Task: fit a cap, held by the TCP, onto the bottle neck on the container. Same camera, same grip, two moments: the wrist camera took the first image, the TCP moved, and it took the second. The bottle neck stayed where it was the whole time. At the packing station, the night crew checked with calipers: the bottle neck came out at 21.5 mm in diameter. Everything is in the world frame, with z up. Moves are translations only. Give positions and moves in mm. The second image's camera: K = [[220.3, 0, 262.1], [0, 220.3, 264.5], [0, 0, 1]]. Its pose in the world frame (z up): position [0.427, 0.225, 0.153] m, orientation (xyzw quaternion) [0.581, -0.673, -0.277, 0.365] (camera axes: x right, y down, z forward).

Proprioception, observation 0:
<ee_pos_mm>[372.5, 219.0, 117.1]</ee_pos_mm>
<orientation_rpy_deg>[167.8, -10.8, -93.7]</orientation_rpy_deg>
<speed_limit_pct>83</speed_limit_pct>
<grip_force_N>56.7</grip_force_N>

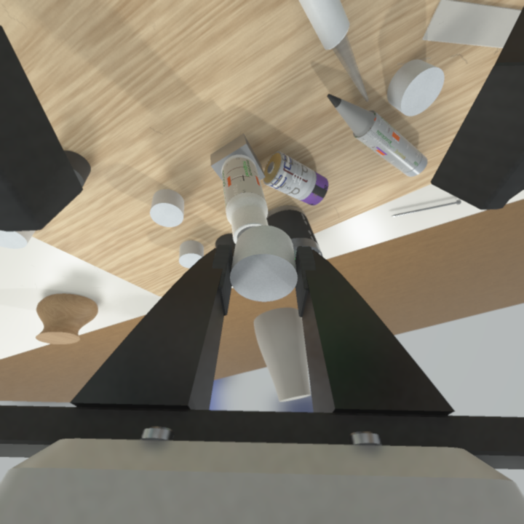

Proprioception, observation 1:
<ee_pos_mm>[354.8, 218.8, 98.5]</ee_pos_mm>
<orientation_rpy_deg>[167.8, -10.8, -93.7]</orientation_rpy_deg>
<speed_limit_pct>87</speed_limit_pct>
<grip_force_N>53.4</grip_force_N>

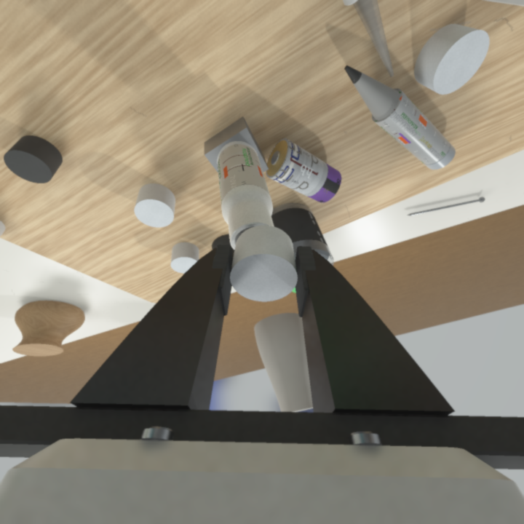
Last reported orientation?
[167.8, -10.8, -93.7]

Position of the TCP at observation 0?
[372.5, 219.0, 117.1]

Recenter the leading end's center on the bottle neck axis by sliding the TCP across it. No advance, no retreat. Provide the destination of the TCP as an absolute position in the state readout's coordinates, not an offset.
[355.0, 222.6, 98.5]

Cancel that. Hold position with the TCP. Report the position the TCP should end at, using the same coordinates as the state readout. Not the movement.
[354.8, 218.8, 98.5]
